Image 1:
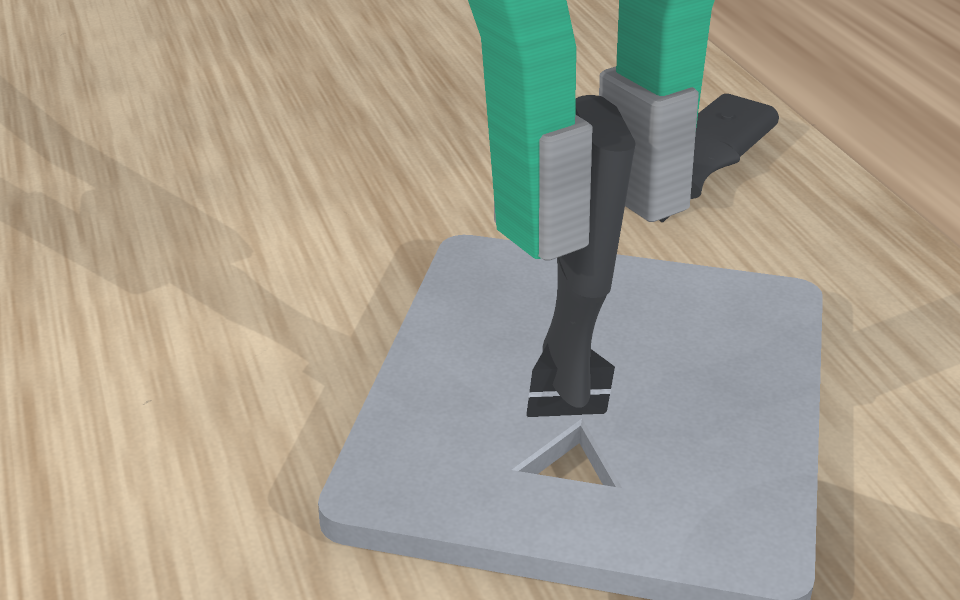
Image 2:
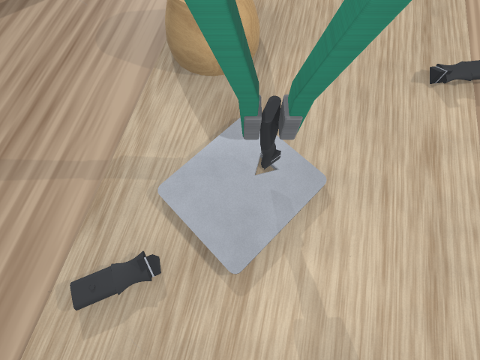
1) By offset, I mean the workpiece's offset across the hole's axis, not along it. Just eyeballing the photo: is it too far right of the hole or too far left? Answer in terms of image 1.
It's too far left.

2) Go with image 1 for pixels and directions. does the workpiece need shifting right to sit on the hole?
yes

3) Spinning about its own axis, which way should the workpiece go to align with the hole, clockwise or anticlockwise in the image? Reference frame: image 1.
It should go clockwise.

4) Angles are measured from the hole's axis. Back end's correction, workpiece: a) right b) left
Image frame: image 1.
b

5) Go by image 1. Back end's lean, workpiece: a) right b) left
a

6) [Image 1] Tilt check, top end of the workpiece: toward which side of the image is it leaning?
Right
